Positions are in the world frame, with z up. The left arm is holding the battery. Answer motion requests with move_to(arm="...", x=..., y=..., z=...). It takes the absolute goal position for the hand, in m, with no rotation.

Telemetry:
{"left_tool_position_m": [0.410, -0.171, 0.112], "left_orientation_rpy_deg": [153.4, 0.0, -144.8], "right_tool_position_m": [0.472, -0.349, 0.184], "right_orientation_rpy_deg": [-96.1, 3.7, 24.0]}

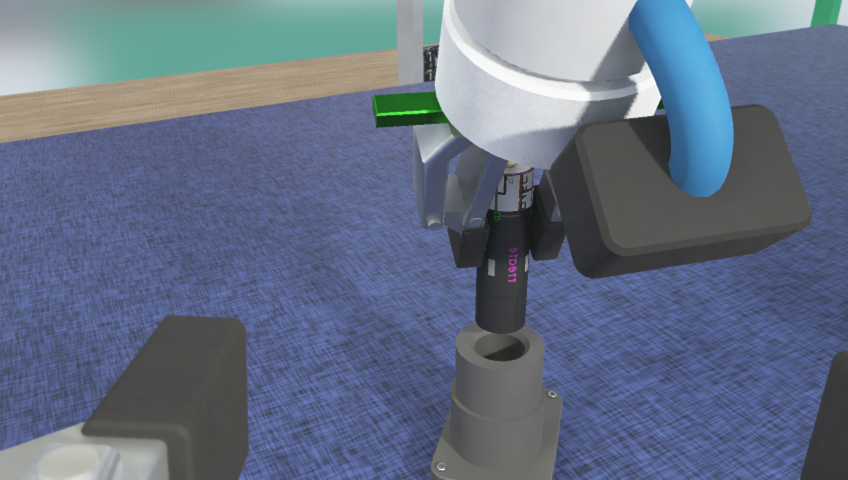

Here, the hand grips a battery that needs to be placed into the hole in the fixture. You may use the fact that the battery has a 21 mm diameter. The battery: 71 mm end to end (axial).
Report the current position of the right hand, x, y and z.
[0.472, -0.349, 0.184]
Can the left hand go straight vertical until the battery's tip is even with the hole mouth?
move_to(arm="left", x=0.410, y=-0.171, z=0.101)
